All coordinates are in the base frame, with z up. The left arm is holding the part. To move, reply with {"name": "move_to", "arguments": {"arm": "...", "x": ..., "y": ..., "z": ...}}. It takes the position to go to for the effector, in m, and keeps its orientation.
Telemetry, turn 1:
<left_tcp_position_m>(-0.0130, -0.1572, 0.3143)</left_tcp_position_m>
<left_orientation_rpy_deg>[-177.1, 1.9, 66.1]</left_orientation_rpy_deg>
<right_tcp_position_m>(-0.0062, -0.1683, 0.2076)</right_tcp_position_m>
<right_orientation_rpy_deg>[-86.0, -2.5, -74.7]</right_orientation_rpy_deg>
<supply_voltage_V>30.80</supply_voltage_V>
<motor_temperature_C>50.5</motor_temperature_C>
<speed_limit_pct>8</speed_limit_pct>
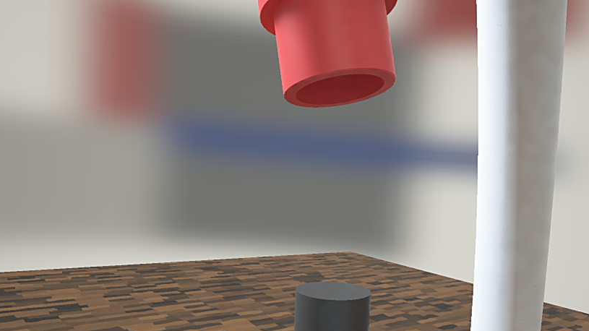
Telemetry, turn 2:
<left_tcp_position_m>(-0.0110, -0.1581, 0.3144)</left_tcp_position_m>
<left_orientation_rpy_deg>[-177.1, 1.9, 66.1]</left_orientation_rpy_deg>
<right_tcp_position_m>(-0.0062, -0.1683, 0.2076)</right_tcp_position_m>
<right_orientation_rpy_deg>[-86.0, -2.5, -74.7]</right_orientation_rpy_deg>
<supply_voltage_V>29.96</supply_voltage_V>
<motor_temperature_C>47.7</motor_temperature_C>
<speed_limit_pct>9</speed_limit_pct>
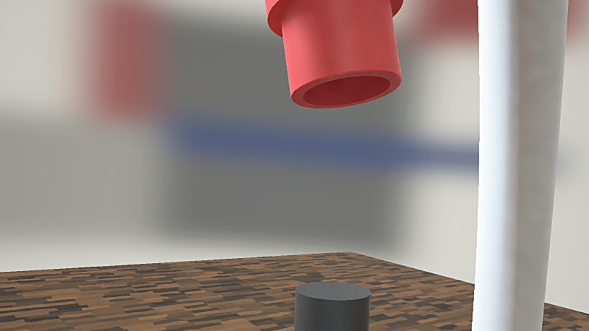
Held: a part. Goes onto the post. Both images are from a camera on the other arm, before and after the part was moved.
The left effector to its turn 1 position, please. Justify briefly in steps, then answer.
Now at (-0.0110, -0.1581, 0.3144)
Move by (-0.0020, 0.0009, -0.0001)
x: -0.0110 - 0.0020 = -0.0130
y: -0.1581 + 0.0009 = -0.1572
z: 0.3144 - 0.0001 = 0.3143
Answer: {"name": "move_to", "arguments": {"arm": "left", "x": -0.0130, "y": -0.1572, "z": 0.3143}}
